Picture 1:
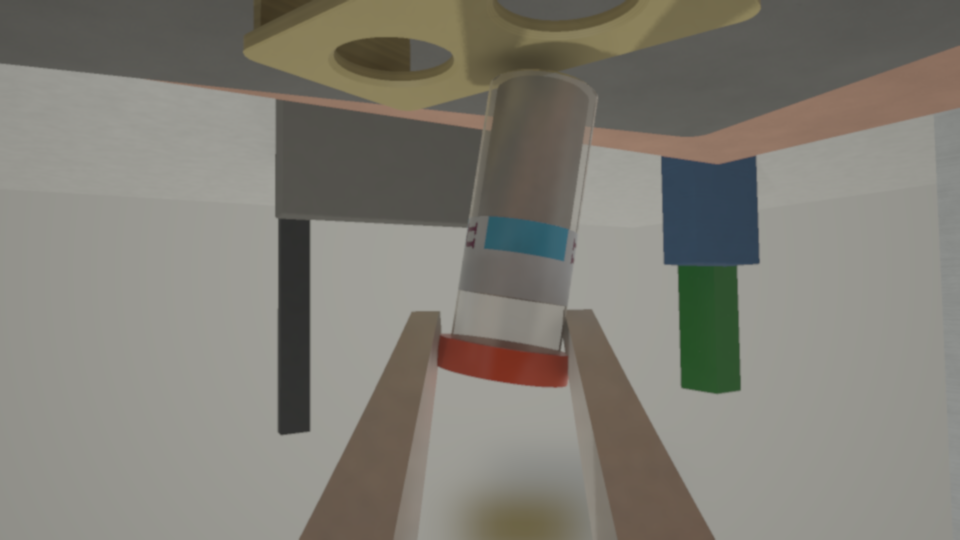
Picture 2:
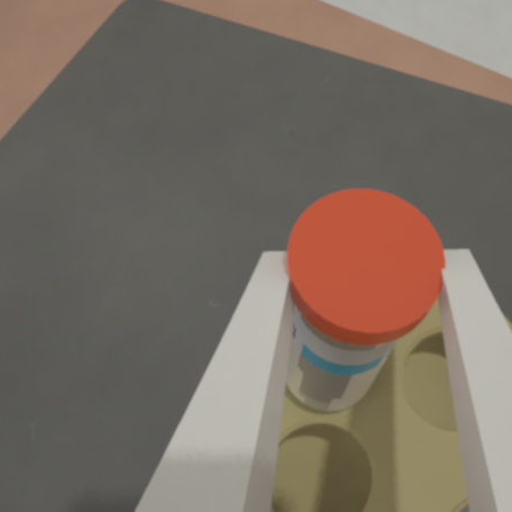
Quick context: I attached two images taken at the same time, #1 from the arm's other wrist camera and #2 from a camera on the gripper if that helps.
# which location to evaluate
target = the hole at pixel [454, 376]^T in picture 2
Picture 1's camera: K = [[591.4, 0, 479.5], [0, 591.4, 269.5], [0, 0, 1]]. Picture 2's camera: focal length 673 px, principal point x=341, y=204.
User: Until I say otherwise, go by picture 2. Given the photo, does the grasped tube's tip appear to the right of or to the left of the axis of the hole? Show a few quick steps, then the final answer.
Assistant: Tip at x=328, y=365, hole at x=454, y=376
Gap along the axis ≈ 6.5 mm
Pushed straight in, it lands at x=329, y=372
Its miss has a component of 124.6 px to the left
Scale that way ≈ 3.4 px/mm
Offset = 124.6 / 3.4 = 36.6 mm
Final answer: Left

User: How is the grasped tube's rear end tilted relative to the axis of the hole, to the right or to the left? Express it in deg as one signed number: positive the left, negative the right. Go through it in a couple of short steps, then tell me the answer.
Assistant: Tip at x=328, y=365
50 mm back along its center line: x=352, y=296
If it were straight, that would be at x=316, y=292
The difference has a component of 36.5 px to the right
At about 4.41 px/mm, that's 36.5 / 4.41 = 8.3 mm
Its rear end leans asin(8.3 / 50) = 10° that way, so its tip points to the left
Final answer: -10

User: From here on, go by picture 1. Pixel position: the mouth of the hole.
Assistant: x=394, y=64

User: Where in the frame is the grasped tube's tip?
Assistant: x=543, y=89

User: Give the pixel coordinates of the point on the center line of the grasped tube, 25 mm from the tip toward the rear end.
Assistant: x=528, y=188

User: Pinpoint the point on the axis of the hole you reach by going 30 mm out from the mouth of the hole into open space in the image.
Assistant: x=395, y=185

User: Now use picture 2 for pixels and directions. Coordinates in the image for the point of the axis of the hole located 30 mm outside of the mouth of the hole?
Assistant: x=466, y=339

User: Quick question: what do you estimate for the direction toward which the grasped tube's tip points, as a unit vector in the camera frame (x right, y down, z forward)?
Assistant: [-0.13, 0.51, 0.85]

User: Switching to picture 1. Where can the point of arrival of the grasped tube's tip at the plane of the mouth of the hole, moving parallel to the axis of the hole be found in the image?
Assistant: x=543, y=63

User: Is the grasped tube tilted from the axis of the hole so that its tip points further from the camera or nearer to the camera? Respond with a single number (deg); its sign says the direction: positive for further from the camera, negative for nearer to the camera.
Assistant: 1
